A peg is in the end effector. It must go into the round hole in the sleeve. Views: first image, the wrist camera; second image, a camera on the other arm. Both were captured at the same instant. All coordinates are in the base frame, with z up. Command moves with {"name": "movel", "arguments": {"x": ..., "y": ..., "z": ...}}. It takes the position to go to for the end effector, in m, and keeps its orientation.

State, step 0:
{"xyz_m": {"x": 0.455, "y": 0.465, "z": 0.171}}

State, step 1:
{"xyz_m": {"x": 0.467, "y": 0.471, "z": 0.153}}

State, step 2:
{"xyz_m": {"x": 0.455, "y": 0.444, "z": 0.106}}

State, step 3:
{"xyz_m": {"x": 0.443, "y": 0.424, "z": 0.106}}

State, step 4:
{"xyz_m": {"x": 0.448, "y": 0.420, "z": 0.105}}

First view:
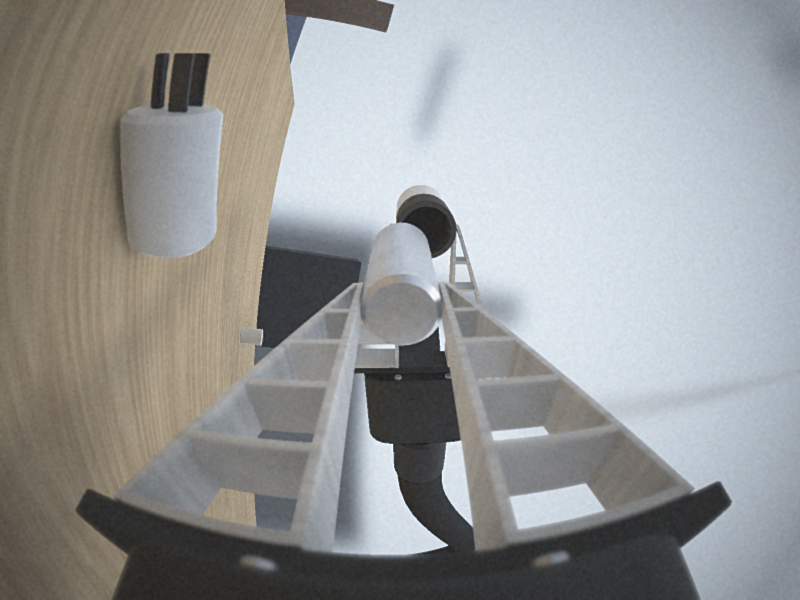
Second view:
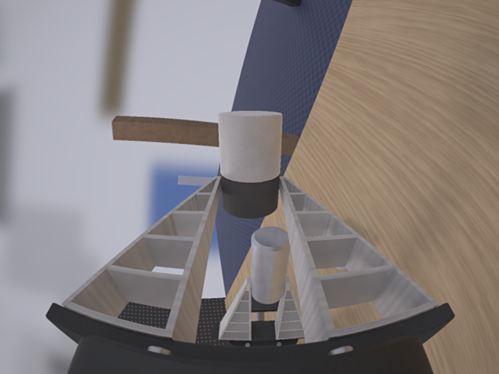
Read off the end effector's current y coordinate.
0.420 m
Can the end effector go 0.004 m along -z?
{"name": "movel", "arguments": {"x": 0.448, "y": 0.420, "z": 0.101}}
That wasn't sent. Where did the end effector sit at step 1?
{"x": 0.467, "y": 0.471, "z": 0.153}
